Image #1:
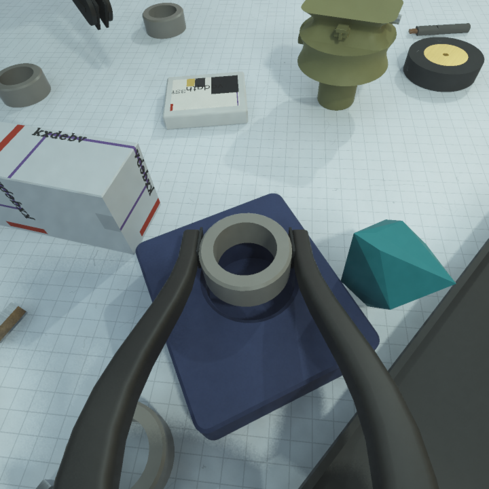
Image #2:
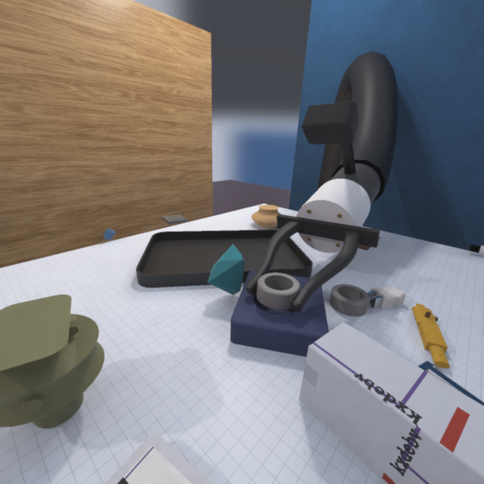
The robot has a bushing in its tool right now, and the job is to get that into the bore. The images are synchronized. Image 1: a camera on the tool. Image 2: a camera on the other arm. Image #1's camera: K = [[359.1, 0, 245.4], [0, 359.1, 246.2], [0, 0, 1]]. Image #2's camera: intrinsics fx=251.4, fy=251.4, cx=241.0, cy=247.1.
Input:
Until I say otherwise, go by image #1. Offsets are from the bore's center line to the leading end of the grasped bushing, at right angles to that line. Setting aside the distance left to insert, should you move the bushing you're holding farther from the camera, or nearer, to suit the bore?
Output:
Nearer
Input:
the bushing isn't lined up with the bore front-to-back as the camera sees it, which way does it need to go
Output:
forward, toward the camera
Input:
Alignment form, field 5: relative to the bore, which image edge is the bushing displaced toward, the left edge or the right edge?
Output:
Left edge
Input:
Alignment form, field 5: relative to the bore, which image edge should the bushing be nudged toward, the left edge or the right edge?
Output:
Right edge
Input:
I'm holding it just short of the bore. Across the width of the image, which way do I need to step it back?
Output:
To the right.
